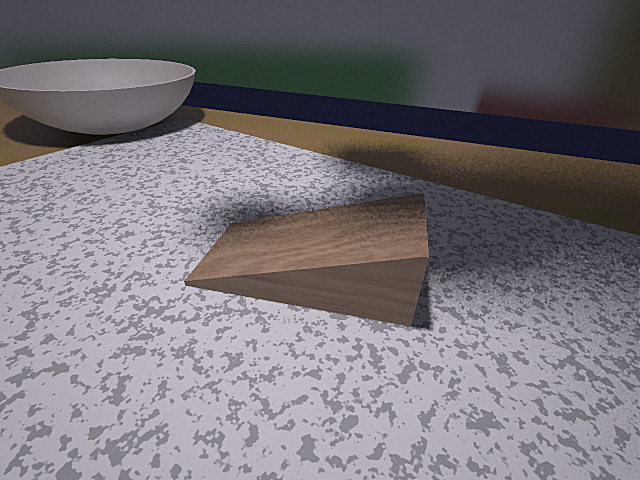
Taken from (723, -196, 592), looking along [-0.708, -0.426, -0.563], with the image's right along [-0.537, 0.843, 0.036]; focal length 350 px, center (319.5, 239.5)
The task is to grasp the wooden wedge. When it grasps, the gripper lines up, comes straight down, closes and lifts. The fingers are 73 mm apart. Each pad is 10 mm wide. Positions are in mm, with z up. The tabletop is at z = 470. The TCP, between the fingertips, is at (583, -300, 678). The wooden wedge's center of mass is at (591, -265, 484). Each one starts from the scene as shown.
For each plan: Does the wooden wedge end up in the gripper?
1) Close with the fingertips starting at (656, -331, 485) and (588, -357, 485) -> No.
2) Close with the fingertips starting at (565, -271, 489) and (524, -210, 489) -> No.
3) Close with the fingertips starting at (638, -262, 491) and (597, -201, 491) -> No.
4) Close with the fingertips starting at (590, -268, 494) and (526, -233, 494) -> No.
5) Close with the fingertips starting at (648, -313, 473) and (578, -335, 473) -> Yes.
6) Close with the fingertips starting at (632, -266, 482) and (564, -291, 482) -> Yes.
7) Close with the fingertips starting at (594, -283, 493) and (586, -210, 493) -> No.
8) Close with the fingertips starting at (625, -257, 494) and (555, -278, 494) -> Yes.
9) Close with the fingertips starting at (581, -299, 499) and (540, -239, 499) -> No.
